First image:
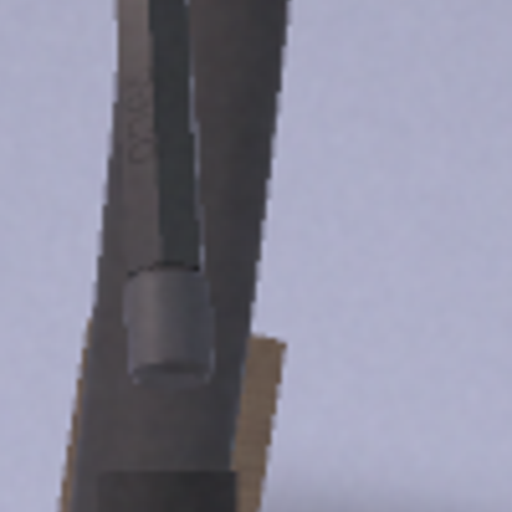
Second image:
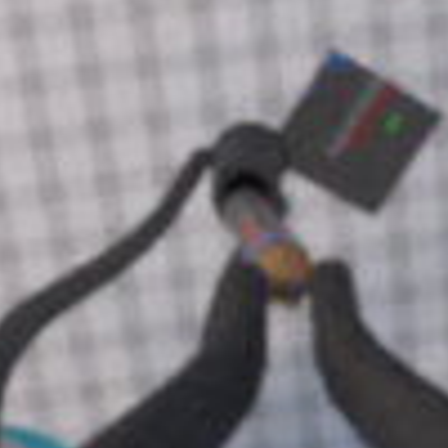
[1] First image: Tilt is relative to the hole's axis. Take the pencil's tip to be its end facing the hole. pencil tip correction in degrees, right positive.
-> -2
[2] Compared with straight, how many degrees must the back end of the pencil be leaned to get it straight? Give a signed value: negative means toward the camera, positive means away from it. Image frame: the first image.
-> -11°
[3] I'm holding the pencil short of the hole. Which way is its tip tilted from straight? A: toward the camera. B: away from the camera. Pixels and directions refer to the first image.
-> A
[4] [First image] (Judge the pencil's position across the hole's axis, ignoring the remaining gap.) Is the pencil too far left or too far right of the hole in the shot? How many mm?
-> Right, 0.9 mm
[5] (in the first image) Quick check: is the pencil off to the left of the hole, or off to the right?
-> It's off to the right.
